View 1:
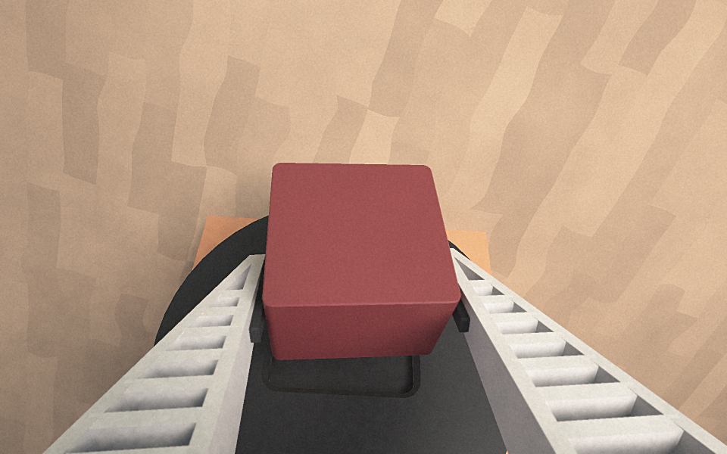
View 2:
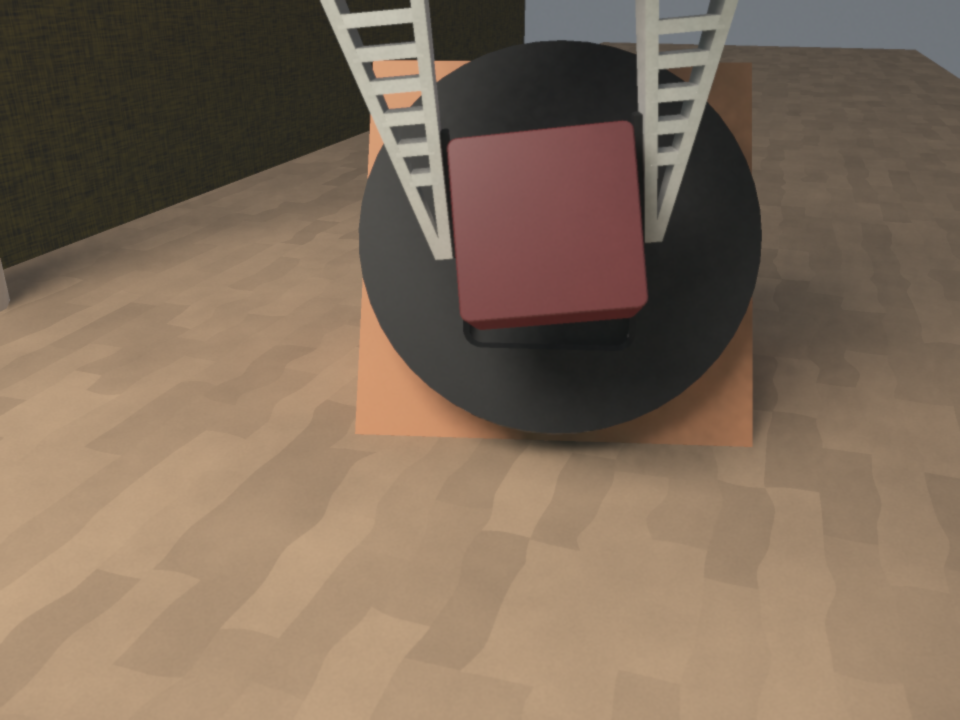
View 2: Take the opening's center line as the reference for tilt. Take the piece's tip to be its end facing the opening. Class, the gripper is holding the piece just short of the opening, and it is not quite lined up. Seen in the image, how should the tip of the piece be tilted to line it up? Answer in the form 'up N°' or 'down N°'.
down 4.4°
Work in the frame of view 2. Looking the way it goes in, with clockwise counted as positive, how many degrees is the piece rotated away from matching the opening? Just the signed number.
-6.0
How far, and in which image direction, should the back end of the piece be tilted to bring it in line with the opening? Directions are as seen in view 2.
2.4° to the right
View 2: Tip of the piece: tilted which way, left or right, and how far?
2.4° to the right
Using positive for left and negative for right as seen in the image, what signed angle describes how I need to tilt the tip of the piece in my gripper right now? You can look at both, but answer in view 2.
2.4°
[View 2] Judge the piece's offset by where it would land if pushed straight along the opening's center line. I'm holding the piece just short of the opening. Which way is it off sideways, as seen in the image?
Left.
